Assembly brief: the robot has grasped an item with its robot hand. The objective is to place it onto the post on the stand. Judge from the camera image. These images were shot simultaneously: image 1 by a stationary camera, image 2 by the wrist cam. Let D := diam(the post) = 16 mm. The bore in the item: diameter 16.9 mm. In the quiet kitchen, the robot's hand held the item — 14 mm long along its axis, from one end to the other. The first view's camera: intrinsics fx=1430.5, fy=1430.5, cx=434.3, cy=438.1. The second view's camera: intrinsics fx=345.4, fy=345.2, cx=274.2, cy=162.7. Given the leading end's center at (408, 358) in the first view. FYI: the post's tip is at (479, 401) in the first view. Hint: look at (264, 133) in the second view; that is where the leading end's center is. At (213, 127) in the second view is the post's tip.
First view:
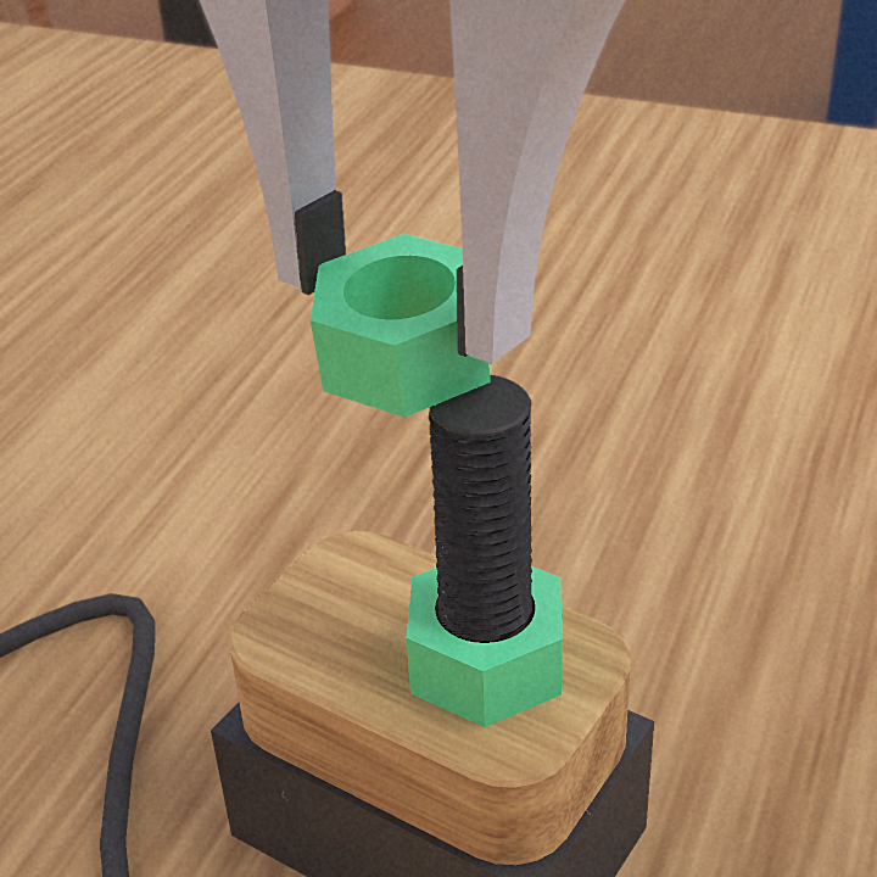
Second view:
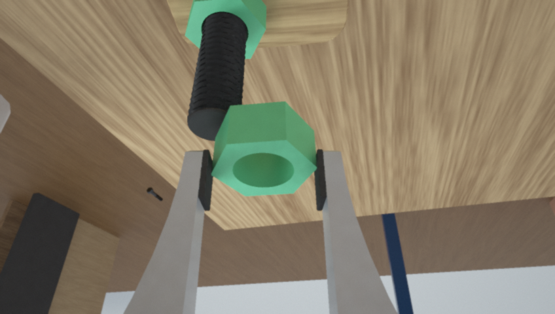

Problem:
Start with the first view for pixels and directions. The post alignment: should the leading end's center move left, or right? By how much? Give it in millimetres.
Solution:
right, 10.6 mm

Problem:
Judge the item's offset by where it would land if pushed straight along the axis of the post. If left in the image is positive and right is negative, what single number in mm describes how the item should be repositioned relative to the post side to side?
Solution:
-10.6 mm

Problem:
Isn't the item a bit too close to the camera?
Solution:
No

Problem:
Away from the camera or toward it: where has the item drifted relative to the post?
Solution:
Away from it

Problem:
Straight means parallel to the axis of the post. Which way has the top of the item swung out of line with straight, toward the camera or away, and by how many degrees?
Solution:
Toward the camera, 3°

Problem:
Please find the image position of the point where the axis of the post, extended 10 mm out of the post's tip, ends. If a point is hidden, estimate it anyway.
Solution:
(478, 345)

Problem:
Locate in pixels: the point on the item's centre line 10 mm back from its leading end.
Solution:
(401, 306)

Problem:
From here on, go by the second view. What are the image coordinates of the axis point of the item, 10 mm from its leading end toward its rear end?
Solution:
(263, 160)

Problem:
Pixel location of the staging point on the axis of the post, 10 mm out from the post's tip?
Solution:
(210, 155)

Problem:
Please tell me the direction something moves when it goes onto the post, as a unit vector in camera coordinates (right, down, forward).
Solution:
[0.00, -0.85, 0.52]

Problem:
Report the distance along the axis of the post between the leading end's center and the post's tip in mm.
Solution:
1.2 mm

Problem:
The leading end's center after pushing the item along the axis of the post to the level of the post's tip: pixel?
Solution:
(264, 130)

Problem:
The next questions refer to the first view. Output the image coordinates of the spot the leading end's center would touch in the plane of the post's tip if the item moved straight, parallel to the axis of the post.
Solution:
(408, 365)
